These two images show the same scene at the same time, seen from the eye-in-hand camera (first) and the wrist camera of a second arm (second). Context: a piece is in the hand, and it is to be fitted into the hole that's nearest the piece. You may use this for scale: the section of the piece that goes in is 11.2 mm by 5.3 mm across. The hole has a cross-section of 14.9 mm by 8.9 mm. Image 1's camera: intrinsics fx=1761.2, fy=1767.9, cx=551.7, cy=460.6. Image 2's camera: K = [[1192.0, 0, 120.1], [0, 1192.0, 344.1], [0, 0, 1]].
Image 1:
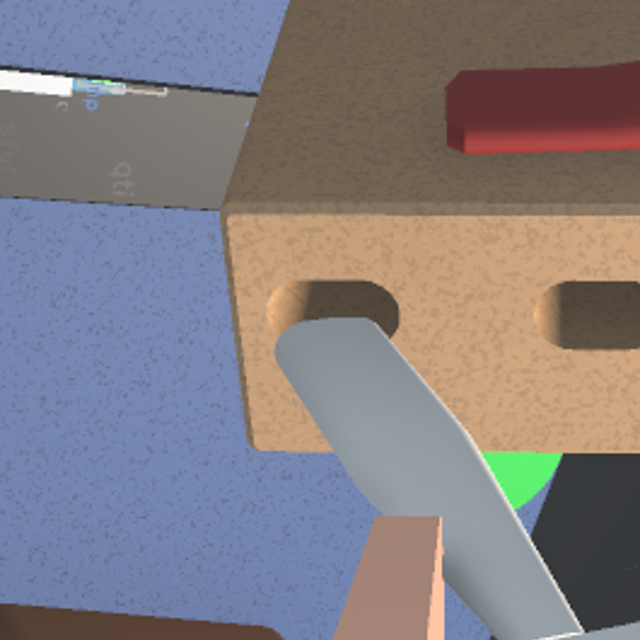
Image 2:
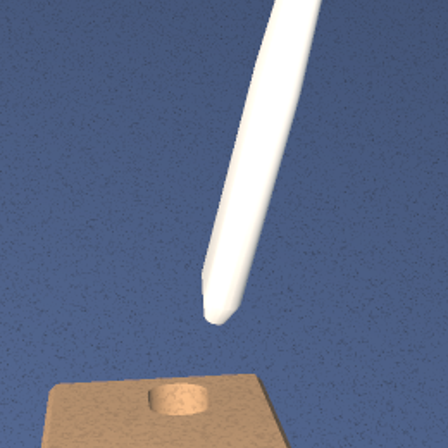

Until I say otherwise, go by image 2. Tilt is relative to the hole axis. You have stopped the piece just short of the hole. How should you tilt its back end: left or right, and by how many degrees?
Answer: Left, 14°
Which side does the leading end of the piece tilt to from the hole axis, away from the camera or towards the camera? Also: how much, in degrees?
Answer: Away, 20°
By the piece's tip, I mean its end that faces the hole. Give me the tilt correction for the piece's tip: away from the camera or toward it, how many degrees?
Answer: Toward the camera, 20°
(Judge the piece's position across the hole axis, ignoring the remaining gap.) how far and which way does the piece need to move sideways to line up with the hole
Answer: 5.6 mm left
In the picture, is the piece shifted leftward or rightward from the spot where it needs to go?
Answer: It's shifted rightward.
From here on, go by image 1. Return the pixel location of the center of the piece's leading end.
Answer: [320, 334]
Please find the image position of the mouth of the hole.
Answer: [333, 314]
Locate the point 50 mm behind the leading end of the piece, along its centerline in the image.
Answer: [462, 526]
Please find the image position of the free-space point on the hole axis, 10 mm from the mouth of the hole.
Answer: [323, 363]
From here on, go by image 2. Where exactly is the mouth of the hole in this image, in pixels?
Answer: [178, 398]
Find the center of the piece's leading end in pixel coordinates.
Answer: [214, 311]
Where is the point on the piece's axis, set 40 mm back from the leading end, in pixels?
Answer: [286, 46]
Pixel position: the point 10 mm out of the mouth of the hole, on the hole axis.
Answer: [176, 332]
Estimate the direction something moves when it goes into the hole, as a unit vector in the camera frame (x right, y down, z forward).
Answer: [0.05, 0.96, 0.26]
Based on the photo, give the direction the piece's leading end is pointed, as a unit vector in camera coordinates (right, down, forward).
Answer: [-0.18, 0.80, 0.57]
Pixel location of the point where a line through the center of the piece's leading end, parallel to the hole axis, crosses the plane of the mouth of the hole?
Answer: [217, 397]
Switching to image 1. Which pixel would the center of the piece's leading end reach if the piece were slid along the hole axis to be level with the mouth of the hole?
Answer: [333, 270]
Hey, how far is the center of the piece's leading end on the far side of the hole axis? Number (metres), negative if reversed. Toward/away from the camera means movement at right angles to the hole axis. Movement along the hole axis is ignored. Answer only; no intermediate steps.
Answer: -0.0055
